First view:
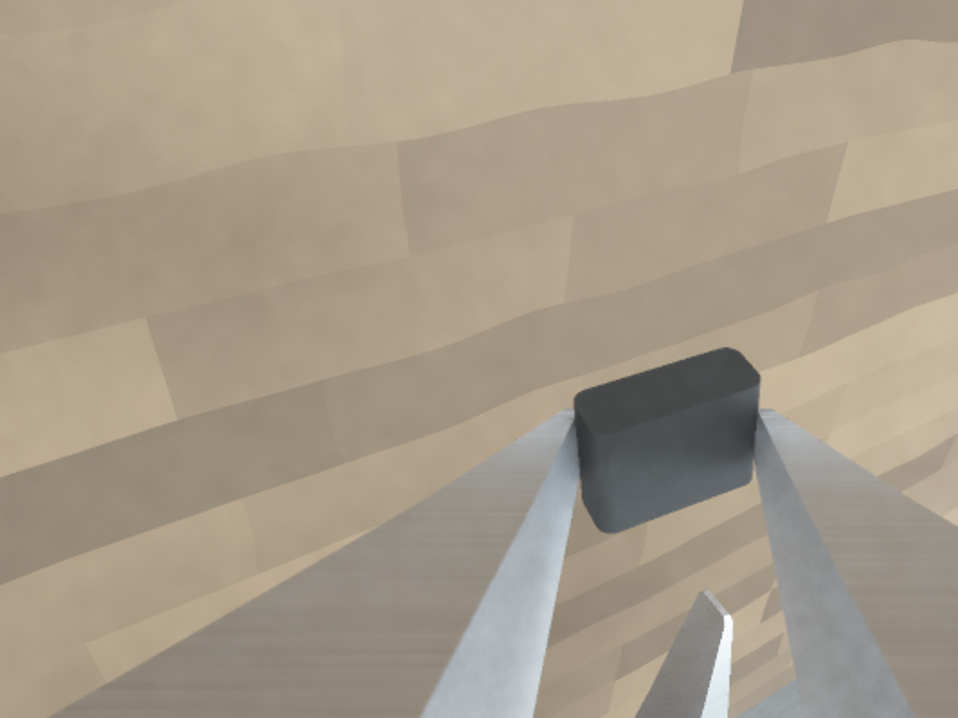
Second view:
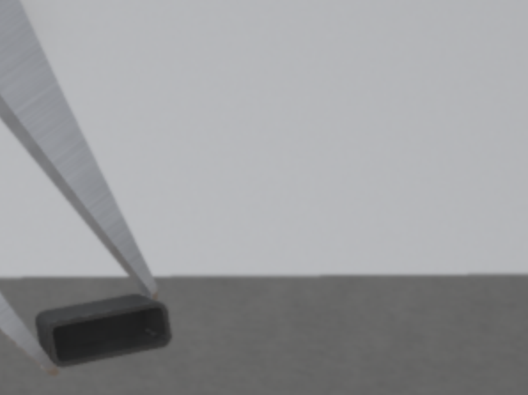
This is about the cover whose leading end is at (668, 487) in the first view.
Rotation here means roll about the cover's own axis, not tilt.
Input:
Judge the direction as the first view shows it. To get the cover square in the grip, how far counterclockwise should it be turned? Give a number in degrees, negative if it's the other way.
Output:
-26
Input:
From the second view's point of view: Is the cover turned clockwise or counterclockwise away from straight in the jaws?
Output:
Clockwise
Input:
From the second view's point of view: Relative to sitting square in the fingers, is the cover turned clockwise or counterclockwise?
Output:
Clockwise
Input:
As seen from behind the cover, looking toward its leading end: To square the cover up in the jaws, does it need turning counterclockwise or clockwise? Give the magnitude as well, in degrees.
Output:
26° clockwise
